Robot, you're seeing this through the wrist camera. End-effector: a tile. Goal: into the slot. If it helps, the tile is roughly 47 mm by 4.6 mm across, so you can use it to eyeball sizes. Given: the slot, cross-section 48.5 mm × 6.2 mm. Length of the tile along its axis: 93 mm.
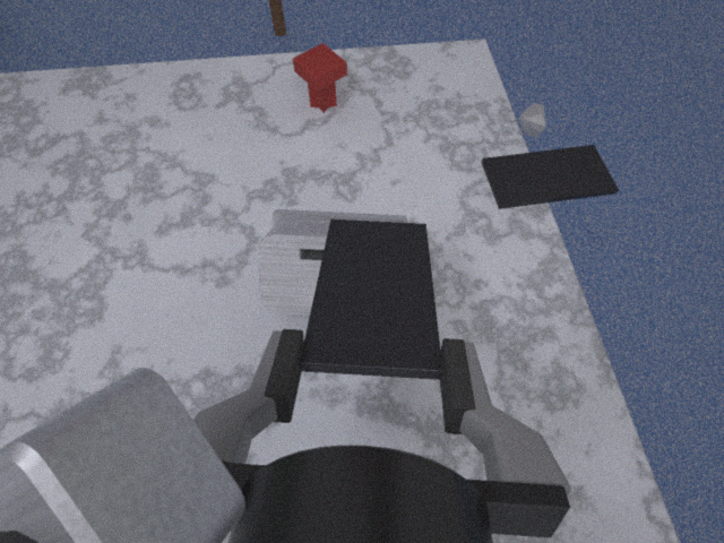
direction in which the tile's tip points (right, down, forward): [0.05, -0.60, 0.80]
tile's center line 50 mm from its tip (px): x=374, y=289
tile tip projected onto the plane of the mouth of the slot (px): x=378, y=214
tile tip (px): x=378, y=225
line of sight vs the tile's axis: 31°
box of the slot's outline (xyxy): [300, 249, 386, 264]
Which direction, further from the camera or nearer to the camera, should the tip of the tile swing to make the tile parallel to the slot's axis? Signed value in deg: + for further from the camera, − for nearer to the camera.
14
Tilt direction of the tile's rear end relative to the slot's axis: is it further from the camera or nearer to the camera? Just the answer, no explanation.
further
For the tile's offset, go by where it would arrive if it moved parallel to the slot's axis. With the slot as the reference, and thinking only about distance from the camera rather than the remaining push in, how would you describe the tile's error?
Closer to the camera than the target
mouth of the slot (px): x=343, y=256
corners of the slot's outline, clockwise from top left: x=300, y=249, x=386, y=253, x=386, y=264, x=300, y=259
